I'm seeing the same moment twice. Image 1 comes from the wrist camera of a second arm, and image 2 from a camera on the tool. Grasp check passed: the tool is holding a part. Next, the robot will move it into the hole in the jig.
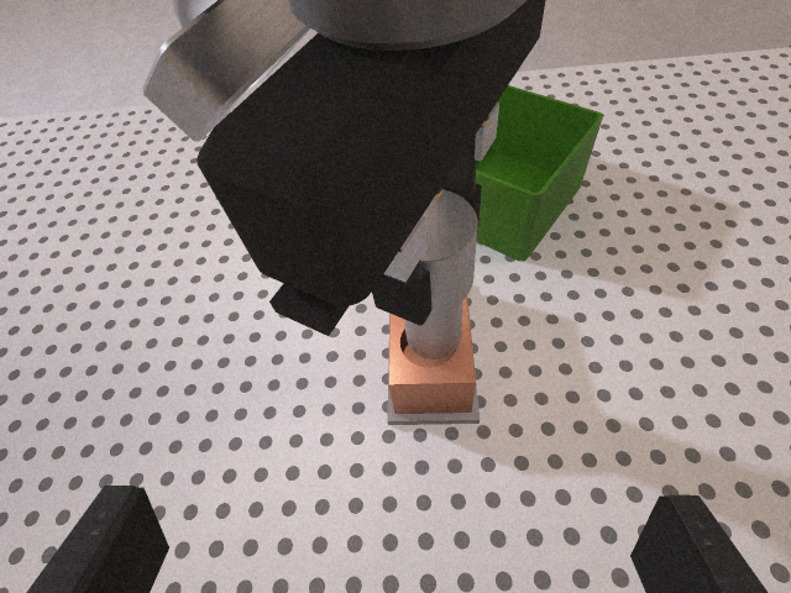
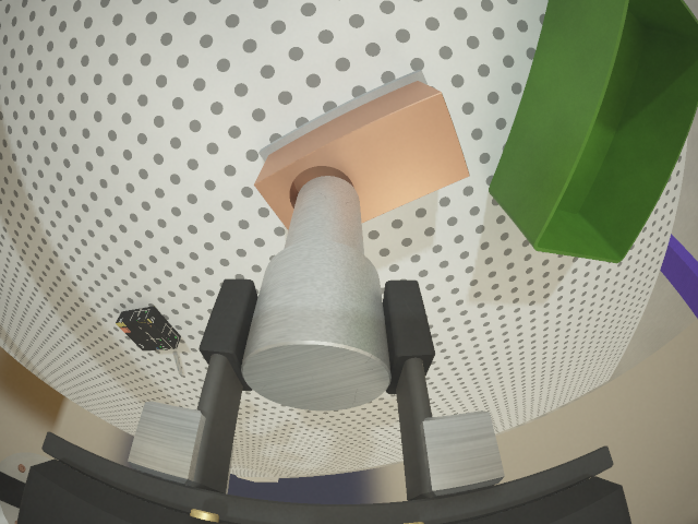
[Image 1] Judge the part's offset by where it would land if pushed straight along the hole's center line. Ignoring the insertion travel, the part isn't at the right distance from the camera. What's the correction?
Bring it closer to the camera.

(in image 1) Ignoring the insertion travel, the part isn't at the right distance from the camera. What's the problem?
It's too far from the camera.

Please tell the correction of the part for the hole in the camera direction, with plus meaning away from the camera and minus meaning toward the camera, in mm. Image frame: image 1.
-1.5 mm

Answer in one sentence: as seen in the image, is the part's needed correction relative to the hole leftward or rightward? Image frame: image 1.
Its needed correction is leftward.

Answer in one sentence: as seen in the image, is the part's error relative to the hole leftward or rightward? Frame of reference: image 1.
Its error is rightward.

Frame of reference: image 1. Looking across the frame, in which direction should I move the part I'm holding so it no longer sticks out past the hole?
To the left.

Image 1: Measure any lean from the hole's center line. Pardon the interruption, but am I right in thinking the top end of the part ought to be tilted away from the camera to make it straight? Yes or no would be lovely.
Yes

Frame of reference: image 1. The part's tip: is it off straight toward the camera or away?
Away, by 2°.

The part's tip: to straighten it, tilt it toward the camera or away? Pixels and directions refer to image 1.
Toward, by 2°.
